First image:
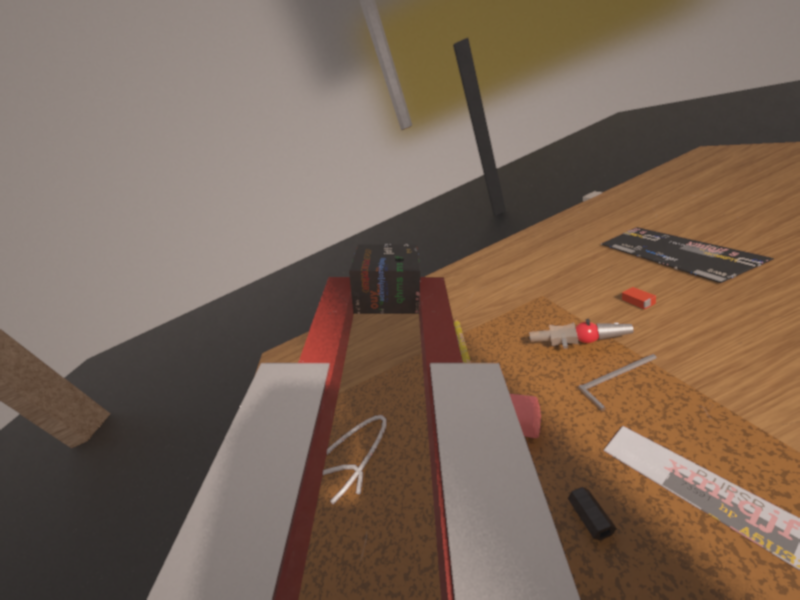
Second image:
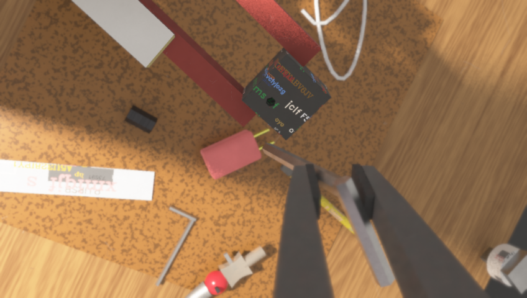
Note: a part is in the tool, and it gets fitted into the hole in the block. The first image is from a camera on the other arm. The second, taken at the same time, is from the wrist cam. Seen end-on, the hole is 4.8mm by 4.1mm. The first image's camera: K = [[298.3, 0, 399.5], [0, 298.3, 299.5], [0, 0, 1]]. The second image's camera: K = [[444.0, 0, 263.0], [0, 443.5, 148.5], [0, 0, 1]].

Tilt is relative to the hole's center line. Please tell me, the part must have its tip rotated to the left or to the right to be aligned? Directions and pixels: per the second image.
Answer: To the right.
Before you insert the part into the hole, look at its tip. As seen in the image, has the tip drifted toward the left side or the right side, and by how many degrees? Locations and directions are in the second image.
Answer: The left side, 14 degrees
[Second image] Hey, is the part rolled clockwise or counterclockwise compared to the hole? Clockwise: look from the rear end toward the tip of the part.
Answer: Clockwise
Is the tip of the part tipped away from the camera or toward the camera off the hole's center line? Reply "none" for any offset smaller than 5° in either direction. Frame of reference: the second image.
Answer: Away
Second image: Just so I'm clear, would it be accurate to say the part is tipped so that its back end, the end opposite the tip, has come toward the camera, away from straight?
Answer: Yes
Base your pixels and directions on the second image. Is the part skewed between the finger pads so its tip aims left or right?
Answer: Left
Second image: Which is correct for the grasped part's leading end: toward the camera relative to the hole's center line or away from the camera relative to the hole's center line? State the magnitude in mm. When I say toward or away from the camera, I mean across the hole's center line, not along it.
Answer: Away, 2.3 mm
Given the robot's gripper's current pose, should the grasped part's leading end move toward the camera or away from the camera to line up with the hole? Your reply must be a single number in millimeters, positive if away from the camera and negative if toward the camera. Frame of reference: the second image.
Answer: -2.3
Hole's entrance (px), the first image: (399, 259)
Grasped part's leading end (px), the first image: (406, 128)
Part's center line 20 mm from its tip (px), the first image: (386, 63)
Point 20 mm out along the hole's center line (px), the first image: (399, 216)
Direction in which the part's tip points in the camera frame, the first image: [0.35, 0.79, 0.50]
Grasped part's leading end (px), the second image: (267, 148)
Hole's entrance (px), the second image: (270, 102)
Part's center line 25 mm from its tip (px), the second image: (286, 158)
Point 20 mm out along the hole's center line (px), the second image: (271, 115)
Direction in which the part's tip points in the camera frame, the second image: [-0.23, -0.13, 0.96]
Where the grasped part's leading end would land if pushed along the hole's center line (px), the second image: (267, 106)
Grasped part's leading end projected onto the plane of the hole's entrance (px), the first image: (405, 259)
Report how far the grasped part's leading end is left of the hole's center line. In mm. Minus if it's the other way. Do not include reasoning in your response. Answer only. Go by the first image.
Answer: -2.8
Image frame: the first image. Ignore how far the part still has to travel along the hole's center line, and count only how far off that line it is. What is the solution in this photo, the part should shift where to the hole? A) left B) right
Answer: A
